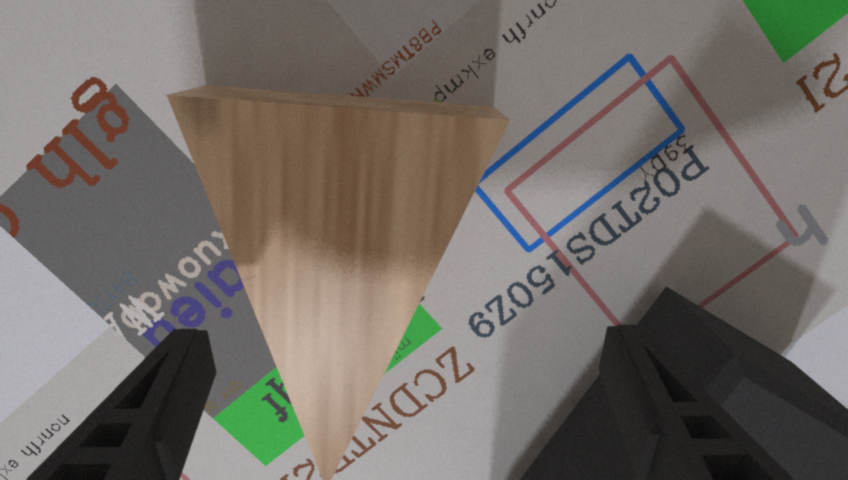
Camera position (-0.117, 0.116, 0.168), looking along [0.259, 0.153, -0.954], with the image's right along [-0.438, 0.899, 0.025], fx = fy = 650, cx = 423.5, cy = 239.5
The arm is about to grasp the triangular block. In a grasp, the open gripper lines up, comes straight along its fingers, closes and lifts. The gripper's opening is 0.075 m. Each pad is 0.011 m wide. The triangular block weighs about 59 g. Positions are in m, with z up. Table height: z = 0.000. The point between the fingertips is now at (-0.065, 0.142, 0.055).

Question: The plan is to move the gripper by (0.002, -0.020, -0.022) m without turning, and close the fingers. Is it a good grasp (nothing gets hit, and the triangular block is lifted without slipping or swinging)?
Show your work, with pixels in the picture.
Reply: Open fingertips: (151, 278) and (492, 276)
Their height above the table: 0.033 m
Way in: clear.
Between the pads: nothing. They close 0.004 m short of it.
Answer: No

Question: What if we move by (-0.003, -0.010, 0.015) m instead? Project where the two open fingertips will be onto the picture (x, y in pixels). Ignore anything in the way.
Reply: (140, 352) and (587, 348)
